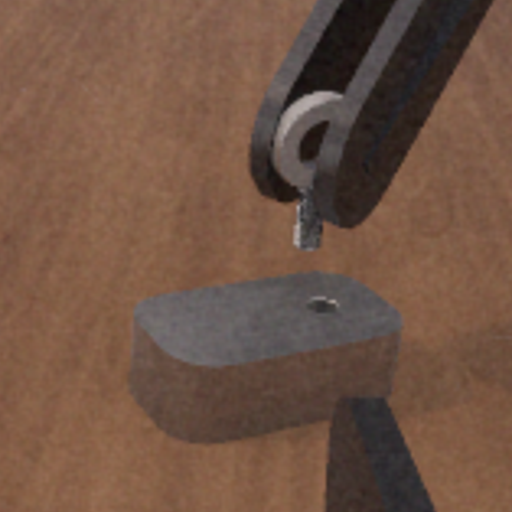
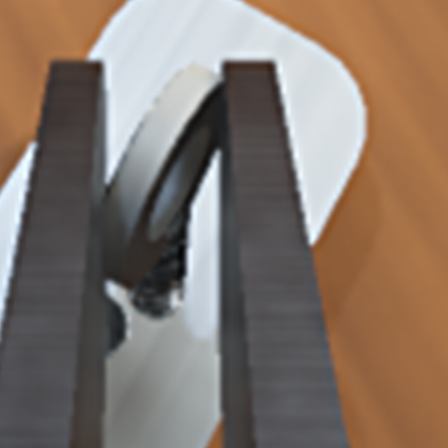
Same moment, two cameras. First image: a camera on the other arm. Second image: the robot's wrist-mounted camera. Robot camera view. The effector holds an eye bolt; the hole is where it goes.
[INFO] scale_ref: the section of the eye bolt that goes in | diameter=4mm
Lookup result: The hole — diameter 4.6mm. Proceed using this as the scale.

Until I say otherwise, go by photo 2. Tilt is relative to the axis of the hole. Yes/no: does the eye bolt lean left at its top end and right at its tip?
yes
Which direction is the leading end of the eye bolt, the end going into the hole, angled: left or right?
right
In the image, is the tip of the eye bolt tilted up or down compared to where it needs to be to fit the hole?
down
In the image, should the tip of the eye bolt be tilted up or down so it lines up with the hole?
up
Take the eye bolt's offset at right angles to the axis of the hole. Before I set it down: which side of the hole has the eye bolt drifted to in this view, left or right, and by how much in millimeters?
Right, 3.6 millimeters
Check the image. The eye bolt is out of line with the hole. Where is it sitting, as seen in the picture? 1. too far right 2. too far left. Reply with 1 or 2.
1
